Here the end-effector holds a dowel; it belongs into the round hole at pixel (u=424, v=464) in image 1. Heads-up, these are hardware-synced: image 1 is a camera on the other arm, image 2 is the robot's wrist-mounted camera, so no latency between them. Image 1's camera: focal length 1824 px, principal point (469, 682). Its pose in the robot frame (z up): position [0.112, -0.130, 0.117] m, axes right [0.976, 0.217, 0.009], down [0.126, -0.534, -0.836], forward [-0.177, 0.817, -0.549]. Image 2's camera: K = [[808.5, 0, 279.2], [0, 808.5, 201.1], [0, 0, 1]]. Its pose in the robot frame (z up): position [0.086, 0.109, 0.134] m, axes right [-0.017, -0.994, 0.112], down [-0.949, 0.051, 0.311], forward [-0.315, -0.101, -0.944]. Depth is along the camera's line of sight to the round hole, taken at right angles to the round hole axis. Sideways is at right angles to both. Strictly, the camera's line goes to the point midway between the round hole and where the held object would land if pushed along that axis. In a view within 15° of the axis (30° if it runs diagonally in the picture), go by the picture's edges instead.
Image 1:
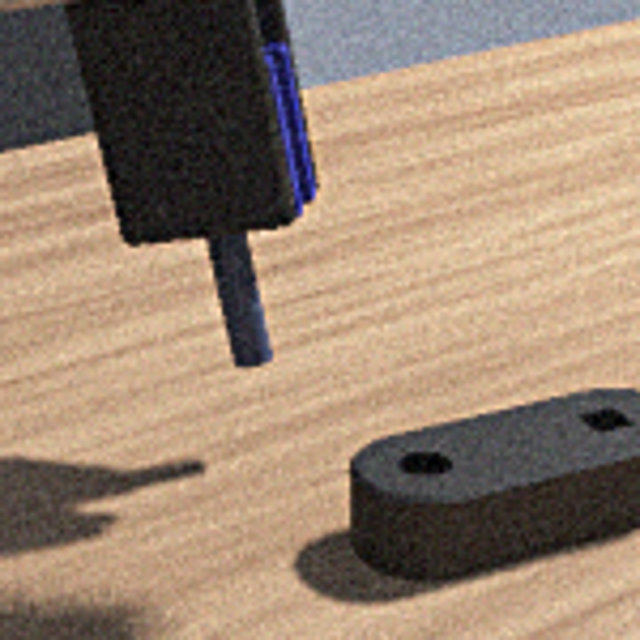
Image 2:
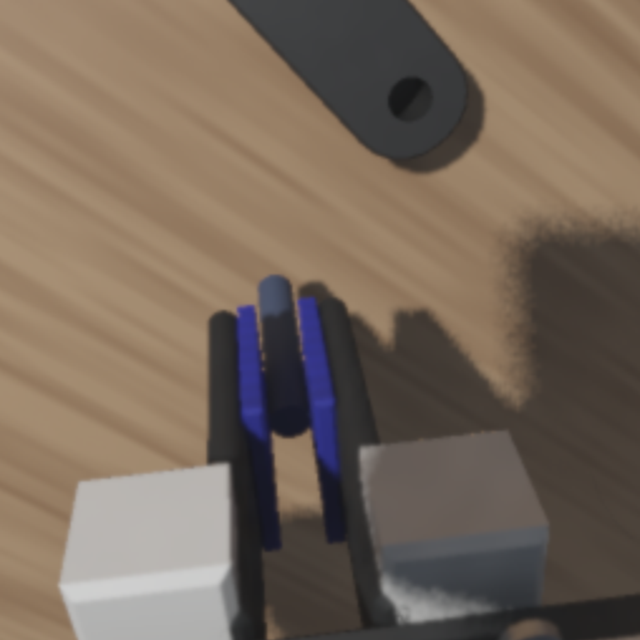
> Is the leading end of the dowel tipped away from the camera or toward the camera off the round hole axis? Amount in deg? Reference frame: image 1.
Toward, 5°
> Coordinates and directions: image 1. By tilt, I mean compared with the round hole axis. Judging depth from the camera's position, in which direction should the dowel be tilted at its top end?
Toward the camera's position
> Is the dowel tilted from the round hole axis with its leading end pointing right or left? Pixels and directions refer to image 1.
Right
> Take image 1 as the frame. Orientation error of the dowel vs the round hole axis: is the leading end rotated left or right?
Right
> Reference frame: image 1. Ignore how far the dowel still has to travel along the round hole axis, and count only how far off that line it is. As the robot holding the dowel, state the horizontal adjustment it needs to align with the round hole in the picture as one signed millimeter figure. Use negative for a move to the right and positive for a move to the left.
-22 mm
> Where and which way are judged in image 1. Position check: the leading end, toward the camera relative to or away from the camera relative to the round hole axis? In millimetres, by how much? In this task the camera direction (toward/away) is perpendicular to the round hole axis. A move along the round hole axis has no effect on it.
Away, 30 mm
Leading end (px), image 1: (253, 361)
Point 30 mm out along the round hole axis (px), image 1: (423, 236)
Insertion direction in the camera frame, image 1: [-0.01, 0.84, 0.55]
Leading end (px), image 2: (274, 288)
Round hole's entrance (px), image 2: (410, 99)
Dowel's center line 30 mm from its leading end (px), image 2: (290, 419)
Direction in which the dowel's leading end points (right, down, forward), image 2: [-0.07, -0.48, 0.88]
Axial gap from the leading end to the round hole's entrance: 2 mm
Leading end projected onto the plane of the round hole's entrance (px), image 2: (273, 284)
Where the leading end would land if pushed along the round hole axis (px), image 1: (254, 373)
